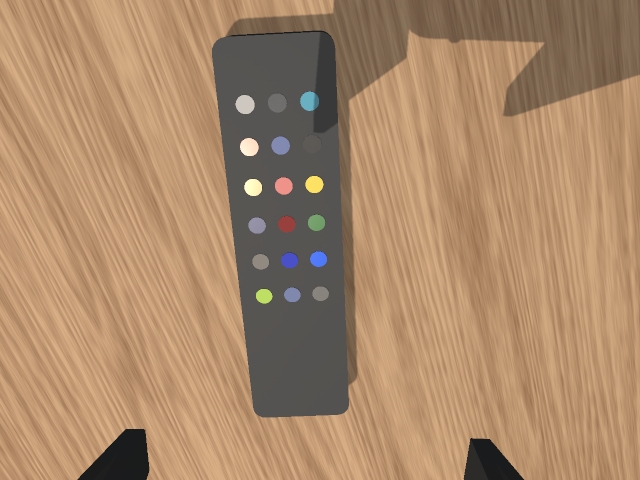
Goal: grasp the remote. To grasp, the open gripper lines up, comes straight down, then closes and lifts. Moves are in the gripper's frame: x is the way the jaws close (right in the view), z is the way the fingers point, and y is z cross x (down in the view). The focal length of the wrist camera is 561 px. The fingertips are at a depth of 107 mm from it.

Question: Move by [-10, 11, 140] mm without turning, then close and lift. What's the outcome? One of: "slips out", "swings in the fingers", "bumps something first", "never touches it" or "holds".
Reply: holds

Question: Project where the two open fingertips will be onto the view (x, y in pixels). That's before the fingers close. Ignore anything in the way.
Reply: [220, 234] and [362, 239]
